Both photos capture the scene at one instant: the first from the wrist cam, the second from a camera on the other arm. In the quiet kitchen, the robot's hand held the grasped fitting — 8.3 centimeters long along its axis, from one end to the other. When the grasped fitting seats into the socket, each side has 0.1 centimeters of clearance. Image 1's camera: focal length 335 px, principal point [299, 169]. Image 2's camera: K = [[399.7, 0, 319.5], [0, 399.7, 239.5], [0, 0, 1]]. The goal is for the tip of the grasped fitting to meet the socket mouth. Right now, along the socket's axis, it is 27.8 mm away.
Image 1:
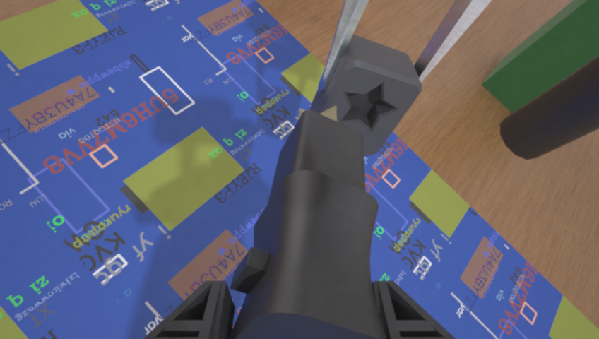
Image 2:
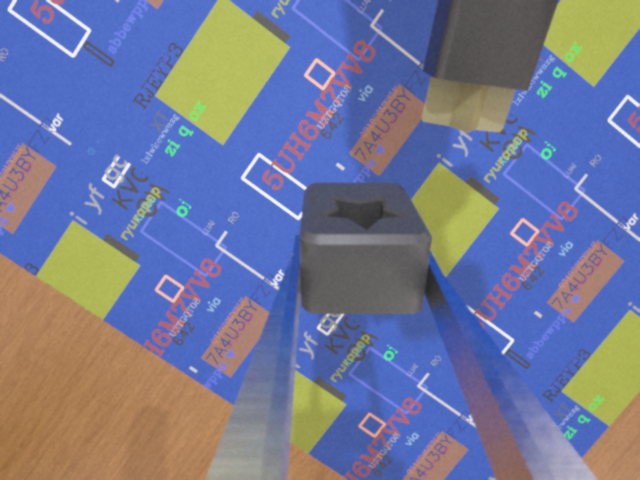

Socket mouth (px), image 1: [367, 108]
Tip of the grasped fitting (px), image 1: [321, 126]
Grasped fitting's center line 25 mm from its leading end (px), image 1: [317, 170]
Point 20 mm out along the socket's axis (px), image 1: [373, 136]
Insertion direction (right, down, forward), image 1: [0.01, -0.73, 0.68]
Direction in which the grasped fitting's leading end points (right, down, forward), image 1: [0.11, -0.68, 0.72]
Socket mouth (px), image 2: [362, 209]
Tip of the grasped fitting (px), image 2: [458, 124]
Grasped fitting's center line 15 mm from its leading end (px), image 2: [473, 68]
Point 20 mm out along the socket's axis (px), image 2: [365, 148]
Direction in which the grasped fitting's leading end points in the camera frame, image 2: [-0.12, 0.88, 0.46]
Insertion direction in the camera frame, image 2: [0.00, 0.89, 0.45]
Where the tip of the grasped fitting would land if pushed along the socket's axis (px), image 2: [444, 214]
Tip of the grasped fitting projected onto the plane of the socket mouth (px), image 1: [319, 87]
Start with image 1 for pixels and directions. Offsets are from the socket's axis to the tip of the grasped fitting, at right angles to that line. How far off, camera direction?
16.6 mm too close to the camera.
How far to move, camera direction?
16.6 mm away from the camera.
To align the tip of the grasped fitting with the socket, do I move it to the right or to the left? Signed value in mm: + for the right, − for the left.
20.3
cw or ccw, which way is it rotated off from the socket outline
cw
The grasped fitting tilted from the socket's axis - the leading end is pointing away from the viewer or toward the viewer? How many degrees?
5 deg away
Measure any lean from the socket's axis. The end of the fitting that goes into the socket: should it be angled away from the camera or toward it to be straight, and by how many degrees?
Toward the camera, 5°
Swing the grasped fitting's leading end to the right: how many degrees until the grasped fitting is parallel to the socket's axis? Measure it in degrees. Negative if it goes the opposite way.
-5
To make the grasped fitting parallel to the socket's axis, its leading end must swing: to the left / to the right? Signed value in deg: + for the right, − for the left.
-5
